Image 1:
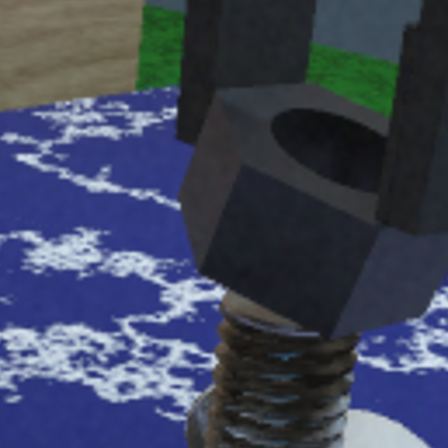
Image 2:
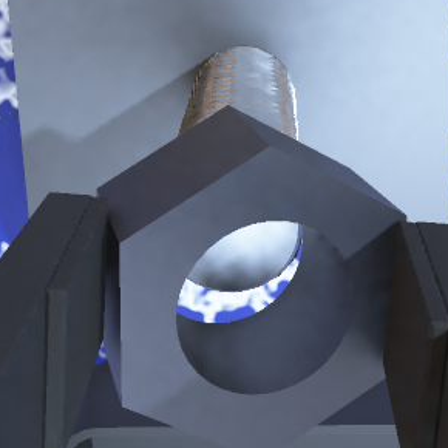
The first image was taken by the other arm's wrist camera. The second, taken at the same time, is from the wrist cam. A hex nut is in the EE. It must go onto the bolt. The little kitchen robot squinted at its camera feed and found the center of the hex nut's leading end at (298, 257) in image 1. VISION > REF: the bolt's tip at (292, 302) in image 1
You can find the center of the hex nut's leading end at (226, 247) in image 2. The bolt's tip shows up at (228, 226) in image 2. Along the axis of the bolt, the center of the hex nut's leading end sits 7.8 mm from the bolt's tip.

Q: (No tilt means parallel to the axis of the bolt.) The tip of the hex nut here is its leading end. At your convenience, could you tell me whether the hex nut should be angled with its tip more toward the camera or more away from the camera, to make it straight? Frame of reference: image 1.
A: Toward

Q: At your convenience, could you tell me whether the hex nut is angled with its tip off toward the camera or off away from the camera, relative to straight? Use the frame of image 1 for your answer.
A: Away
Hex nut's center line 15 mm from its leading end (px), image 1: (331, 179)
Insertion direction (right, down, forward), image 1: [-0.10, 0.94, 0.33]
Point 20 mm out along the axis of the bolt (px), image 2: (222, 283)
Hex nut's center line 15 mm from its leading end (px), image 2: (255, 291)
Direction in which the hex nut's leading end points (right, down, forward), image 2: [-0.26, -0.21, 0.94]
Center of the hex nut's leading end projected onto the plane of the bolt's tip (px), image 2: (228, 227)
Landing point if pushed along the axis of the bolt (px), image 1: (291, 302)
